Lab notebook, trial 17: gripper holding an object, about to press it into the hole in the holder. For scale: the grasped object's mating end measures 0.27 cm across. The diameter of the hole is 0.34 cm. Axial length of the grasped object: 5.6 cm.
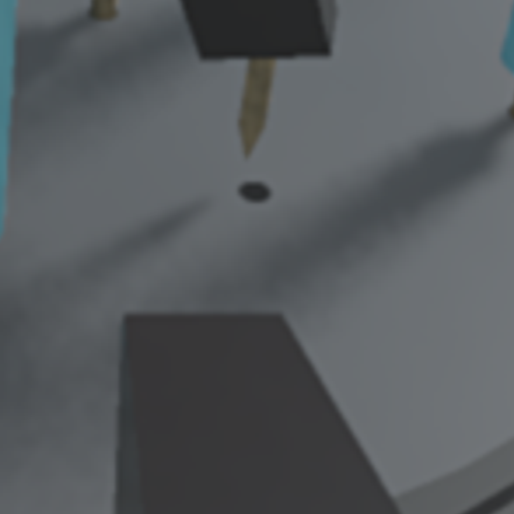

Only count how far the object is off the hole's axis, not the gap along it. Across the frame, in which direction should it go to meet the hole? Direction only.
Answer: right
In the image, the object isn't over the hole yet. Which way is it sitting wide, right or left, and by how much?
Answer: Left, 1.4 mm
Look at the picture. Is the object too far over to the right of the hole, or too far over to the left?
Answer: left
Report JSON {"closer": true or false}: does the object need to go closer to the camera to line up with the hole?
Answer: {"closer": true}
